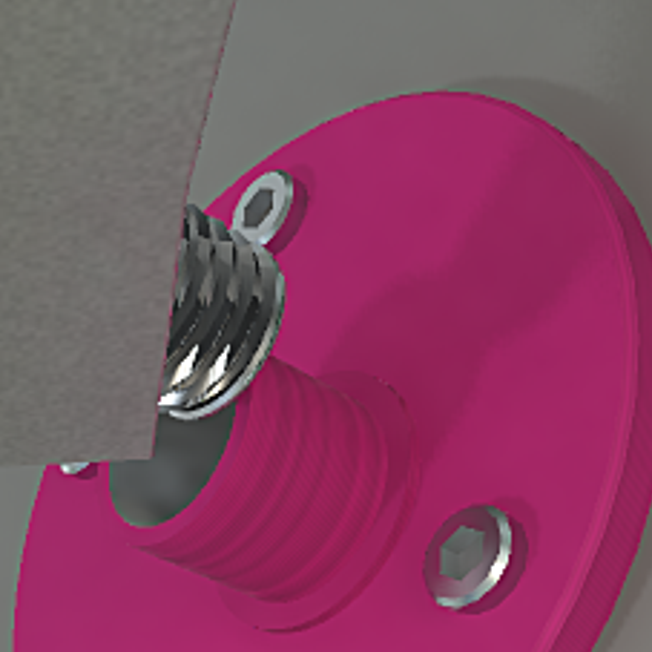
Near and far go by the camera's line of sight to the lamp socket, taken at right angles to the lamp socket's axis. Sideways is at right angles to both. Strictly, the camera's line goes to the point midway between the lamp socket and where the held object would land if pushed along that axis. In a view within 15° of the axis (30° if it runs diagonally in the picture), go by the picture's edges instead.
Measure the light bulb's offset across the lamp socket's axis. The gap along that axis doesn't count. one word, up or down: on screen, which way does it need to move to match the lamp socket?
down
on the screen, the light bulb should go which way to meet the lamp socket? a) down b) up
a
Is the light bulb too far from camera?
No
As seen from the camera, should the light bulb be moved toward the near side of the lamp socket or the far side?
far
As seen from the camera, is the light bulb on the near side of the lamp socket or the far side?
near
